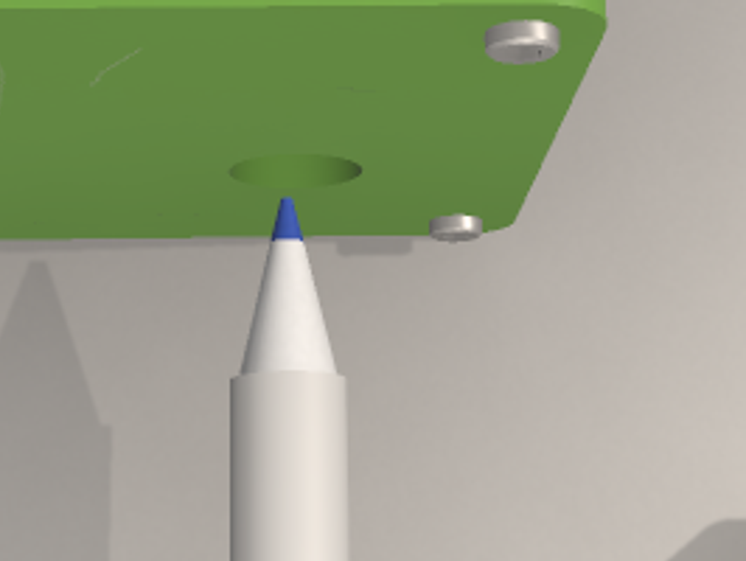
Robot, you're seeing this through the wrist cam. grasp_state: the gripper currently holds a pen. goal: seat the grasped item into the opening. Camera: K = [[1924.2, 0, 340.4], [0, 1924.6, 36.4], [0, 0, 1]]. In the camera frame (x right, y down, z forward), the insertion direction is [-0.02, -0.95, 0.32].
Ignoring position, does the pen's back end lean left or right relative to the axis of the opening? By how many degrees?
0°
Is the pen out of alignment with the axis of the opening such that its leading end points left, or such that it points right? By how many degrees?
0°
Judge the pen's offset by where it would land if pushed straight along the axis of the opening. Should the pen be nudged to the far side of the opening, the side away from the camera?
No
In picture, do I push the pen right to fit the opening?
Yes
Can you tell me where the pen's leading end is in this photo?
(286, 199)
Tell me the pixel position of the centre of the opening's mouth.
(295, 171)
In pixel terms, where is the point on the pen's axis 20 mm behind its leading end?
(288, 440)
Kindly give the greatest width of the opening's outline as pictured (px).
133 px
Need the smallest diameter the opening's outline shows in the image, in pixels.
34 px
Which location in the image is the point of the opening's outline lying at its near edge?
(295, 154)
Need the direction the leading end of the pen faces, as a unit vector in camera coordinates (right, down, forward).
[-0.02, -0.95, 0.32]
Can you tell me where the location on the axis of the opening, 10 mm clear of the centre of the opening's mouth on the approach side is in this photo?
(296, 292)
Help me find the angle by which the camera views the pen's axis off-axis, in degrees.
76°
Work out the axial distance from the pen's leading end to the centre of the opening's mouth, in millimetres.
1.3 mm
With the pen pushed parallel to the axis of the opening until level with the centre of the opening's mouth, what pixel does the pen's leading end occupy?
(286, 184)
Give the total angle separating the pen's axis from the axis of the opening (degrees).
0°
